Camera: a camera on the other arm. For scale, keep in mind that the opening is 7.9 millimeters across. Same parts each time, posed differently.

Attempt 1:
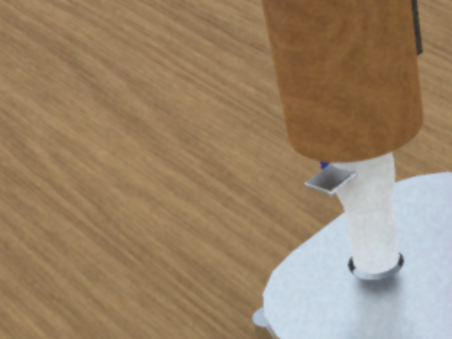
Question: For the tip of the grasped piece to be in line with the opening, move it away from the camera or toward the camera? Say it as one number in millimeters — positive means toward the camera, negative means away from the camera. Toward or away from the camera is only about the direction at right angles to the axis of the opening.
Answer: -2.1

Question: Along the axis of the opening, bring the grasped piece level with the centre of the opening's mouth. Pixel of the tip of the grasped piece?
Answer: (377, 270)

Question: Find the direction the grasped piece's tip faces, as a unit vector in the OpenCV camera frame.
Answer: [0.17, 0.74, 0.65]

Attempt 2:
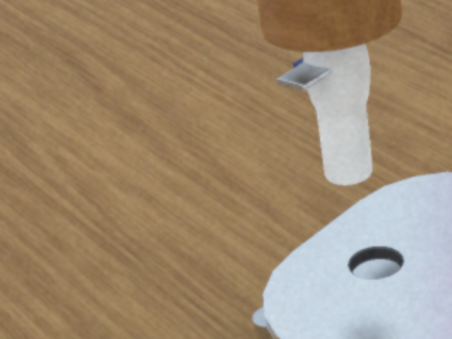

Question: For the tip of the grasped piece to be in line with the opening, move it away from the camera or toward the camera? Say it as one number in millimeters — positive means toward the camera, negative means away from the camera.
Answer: +0.9

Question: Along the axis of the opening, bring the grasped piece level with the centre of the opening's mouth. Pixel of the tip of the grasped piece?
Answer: (359, 261)

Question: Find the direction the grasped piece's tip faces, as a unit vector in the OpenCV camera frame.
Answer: [0.13, 0.77, 0.62]

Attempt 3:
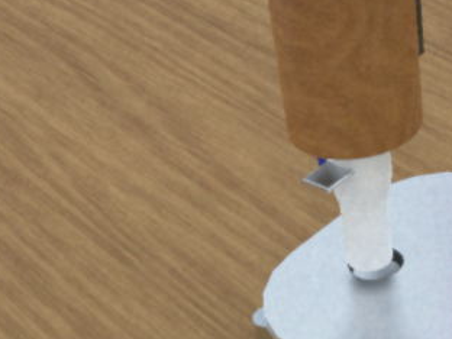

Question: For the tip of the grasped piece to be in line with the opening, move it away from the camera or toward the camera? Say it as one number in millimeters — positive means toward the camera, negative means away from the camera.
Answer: -1.2

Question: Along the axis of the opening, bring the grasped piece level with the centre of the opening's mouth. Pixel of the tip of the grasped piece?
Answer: (370, 267)

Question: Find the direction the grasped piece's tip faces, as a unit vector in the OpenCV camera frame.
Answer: [0.13, 0.75, 0.65]

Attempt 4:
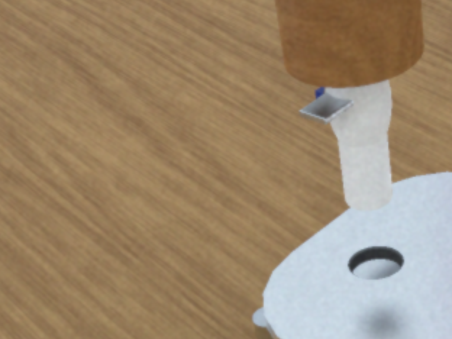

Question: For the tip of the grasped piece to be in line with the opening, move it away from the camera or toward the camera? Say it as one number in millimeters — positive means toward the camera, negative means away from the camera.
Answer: 0.0

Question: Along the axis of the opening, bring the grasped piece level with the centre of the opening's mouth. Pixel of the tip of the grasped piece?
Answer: (375, 262)

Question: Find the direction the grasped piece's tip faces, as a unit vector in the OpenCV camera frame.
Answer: [0.13, 0.75, 0.65]

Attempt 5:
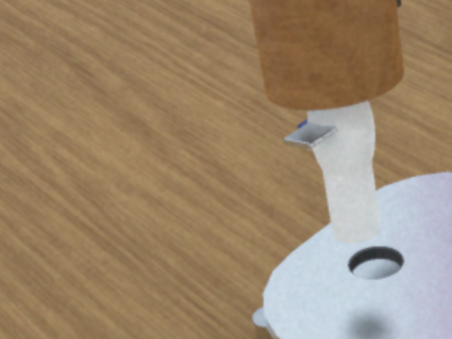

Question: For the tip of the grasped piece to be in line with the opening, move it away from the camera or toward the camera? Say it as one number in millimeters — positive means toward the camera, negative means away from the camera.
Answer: -4.3

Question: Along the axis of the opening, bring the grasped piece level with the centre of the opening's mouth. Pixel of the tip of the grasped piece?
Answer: (362, 281)

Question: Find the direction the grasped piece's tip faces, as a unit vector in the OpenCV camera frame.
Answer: [0.16, 0.81, 0.56]

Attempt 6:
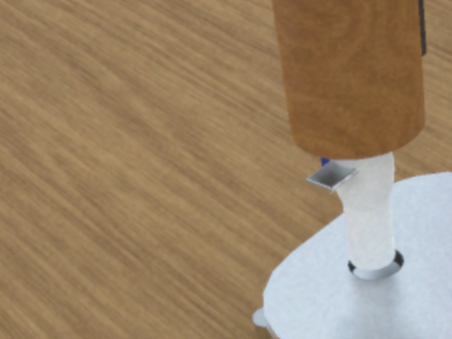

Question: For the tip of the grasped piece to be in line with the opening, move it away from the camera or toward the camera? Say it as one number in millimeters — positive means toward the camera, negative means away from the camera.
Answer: 0.0

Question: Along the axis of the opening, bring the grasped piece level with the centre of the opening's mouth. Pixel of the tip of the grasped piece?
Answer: (373, 262)

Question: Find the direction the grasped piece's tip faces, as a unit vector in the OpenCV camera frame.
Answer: [0.13, 0.74, 0.66]

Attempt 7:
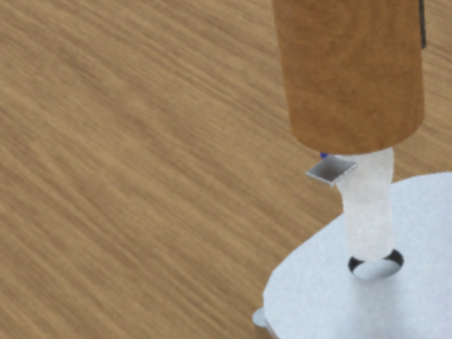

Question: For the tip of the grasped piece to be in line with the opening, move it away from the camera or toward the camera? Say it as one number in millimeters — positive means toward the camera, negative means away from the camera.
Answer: +1.2

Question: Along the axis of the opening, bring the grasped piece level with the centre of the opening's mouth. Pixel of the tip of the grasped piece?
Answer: (372, 258)

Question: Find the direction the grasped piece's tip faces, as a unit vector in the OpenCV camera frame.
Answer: [0.13, 0.72, 0.68]
